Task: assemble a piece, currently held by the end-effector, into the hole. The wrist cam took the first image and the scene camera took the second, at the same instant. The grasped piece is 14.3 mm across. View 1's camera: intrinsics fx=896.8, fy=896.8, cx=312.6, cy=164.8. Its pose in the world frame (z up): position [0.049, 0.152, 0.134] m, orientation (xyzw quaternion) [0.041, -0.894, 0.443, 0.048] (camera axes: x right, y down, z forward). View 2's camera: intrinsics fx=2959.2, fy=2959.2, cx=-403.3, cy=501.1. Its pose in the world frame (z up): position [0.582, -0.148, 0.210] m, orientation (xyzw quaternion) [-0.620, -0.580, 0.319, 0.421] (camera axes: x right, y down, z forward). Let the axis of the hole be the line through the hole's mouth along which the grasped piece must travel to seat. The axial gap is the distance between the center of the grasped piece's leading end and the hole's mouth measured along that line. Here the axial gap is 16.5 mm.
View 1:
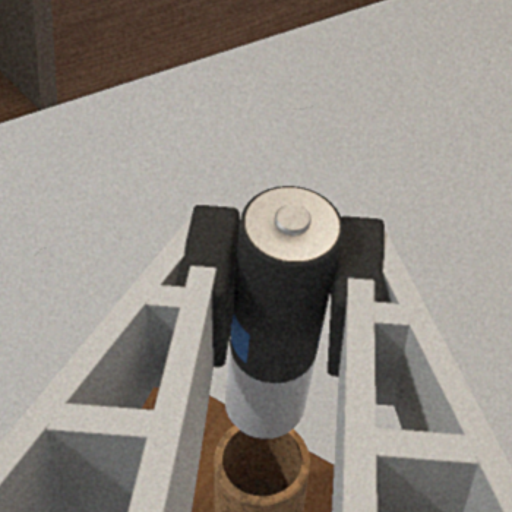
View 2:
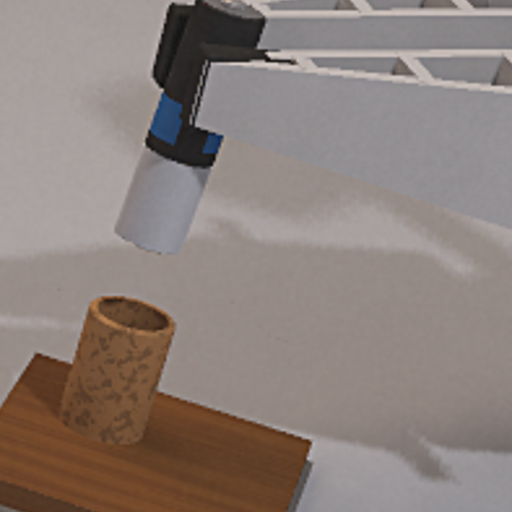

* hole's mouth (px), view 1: (262, 458)
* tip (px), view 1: (265, 401)
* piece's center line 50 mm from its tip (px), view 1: (292, 222)
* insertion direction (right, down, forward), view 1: [-0.07, 0.74, 0.67]
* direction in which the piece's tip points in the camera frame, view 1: [-0.11, 0.68, 0.72]
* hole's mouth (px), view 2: (133, 314)
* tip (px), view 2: (147, 240)
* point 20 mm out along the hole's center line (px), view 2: (159, 225)
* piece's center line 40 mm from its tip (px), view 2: (214, 54)
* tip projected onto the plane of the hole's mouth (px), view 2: (125, 314)
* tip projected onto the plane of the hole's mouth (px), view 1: (261, 450)
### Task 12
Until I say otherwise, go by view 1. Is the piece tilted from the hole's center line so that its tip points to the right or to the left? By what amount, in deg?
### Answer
left, 2 degrees
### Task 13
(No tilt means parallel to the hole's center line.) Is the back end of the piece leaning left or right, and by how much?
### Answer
Right, 2°
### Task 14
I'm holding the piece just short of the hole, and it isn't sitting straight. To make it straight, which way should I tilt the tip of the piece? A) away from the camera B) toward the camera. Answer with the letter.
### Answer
B
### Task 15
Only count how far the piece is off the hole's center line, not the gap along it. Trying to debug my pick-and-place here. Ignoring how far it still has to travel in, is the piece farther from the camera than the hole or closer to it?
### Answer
Farther
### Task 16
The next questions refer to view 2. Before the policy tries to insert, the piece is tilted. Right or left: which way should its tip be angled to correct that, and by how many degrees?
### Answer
Right, 3 degrees
